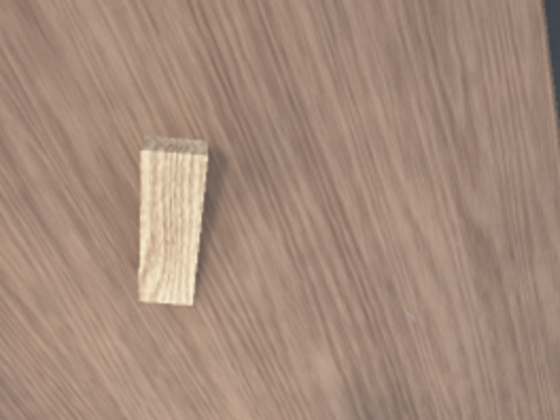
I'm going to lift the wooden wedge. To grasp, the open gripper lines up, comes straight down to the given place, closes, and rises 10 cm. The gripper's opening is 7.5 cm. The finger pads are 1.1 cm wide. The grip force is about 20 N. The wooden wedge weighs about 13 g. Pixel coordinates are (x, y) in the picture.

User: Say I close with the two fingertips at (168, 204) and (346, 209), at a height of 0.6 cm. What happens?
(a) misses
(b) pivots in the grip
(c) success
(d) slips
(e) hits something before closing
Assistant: e
